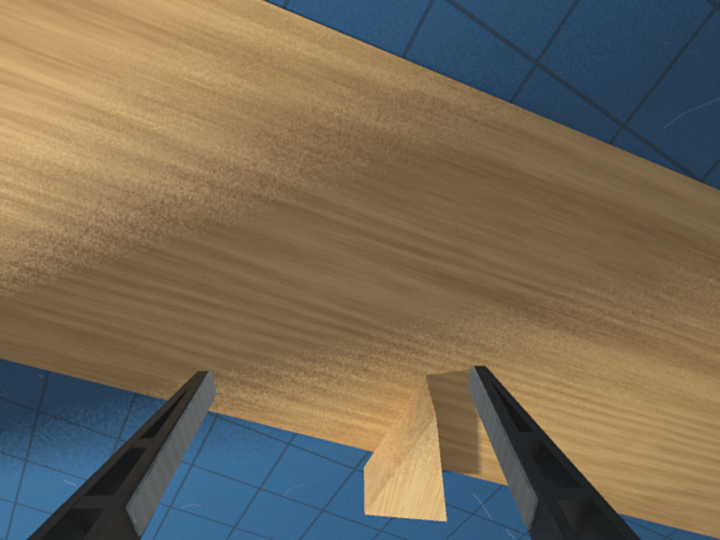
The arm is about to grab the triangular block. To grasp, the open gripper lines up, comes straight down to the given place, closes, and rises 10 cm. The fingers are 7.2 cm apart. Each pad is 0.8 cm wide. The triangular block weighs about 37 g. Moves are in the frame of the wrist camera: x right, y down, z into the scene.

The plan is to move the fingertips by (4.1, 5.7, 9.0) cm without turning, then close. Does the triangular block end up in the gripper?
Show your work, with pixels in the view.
Open fingertips: (360, 433) and (492, 431)
Their height above the table: 2.4 cm
Way in: clear.
The fingers overlap it by 0.7 cm from their tips.
Width at the pads: 1.3 cm
Once gripped, the pads press on it about 15° from head-on.
Weight: about 37 g
Center of mass: (411, 463), 3.4 cm horizontally from the middle of where it's gripped
The pads can hold that.
Answer: Yes
